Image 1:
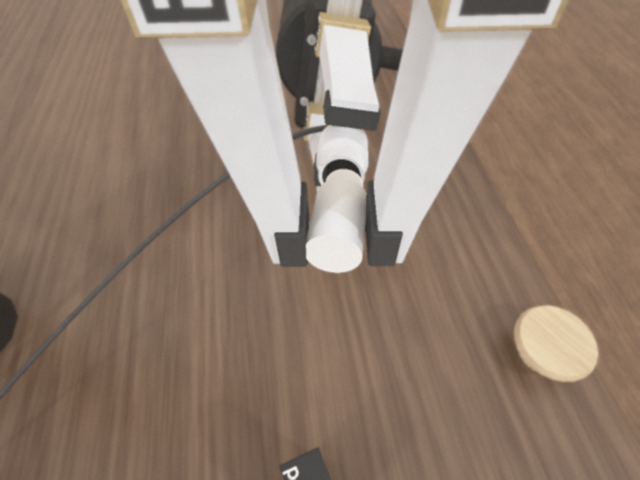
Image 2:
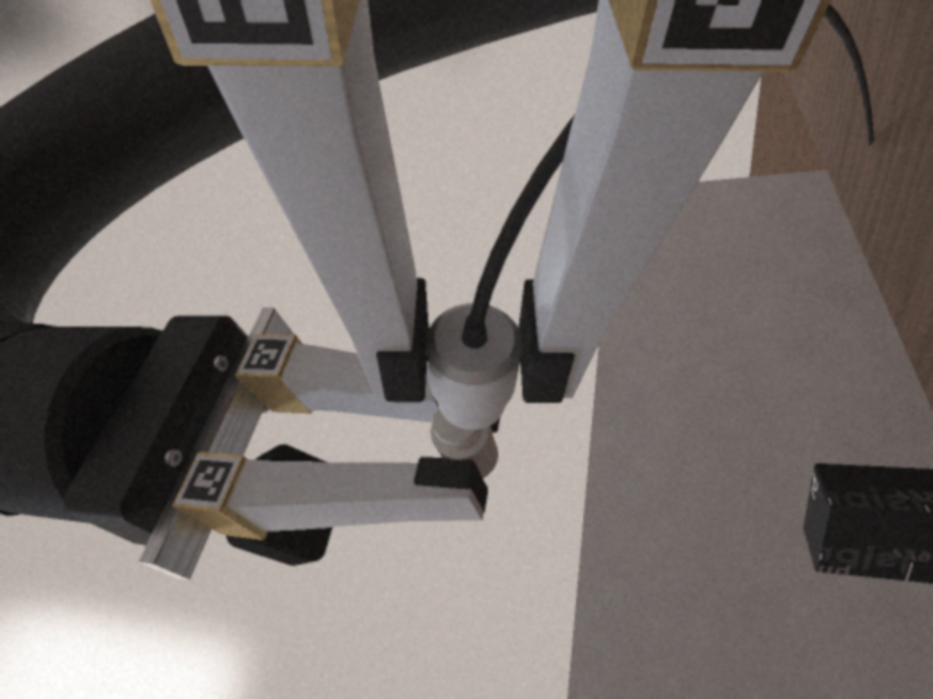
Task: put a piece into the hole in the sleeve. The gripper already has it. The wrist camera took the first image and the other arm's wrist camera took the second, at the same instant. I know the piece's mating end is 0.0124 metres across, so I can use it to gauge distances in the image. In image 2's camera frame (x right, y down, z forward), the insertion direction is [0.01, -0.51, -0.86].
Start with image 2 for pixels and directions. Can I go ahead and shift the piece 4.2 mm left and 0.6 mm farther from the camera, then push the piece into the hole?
No. That move goes the wrong way. Swing the piece's tail end 9.4° left and 3.1° closer to the camera, pivoting on its tip. Shift the piece 4.2 mm right and 0.6 mm farther from the camera. Then slide it straight in.
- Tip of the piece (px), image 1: (344, 183)
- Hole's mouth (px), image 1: (341, 176)
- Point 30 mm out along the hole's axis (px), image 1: (338, 227)
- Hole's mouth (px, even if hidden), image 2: (472, 398)
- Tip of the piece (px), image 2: (455, 419)
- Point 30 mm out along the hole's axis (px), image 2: (470, 444)
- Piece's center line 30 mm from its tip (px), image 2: (471, 454)
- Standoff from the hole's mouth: 11.5 mm
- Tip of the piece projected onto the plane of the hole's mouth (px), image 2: (454, 400)
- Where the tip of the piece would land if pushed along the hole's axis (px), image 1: (345, 166)
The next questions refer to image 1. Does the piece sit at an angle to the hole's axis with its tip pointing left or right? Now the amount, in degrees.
Right, 4.3°
